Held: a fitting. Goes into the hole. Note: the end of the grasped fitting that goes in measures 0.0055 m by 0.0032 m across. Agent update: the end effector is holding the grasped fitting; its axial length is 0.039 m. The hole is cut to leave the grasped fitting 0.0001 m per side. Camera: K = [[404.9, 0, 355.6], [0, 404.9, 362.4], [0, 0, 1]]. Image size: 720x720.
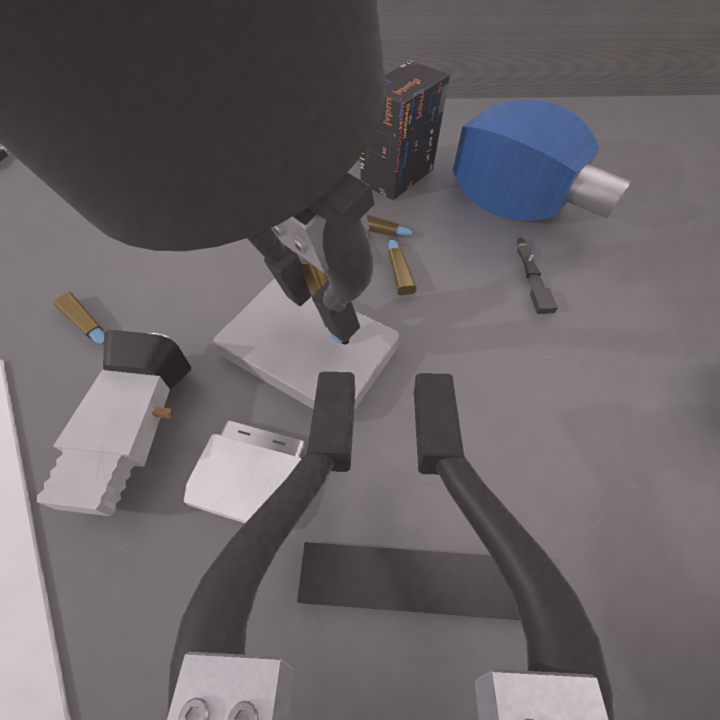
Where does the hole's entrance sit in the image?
(342, 340)
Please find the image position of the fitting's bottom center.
(339, 342)
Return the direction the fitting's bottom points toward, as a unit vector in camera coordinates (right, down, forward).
[0.29, 0.82, 0.49]
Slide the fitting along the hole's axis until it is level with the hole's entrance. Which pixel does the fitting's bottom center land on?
(339, 344)
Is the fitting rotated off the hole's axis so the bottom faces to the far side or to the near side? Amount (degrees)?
27 deg to the near side
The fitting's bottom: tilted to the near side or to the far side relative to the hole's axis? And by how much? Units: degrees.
27 deg to the near side
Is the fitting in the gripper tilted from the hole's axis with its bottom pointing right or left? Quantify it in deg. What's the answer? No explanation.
16 deg right
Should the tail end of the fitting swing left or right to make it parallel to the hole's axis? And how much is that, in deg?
16 deg right
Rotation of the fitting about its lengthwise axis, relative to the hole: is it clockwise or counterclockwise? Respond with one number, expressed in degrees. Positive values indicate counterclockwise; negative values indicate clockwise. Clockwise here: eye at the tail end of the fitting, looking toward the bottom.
-4
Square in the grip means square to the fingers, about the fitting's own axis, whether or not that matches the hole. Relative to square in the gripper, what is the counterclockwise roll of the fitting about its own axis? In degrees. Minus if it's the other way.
8
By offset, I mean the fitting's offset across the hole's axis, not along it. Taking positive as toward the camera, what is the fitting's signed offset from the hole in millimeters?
+2.5 mm
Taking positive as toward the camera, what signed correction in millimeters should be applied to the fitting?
-2.5 mm
